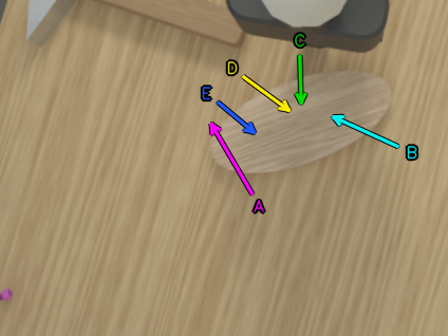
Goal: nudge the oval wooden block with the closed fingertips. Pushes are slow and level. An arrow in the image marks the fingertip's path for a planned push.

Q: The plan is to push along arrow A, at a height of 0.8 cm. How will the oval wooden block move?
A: It slides, and turns clockwise by about 30° (seen from above).
